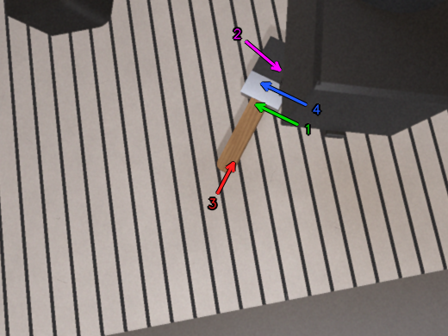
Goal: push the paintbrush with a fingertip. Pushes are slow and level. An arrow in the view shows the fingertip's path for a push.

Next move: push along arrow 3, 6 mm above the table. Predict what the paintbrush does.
It slides along with almost no turn.
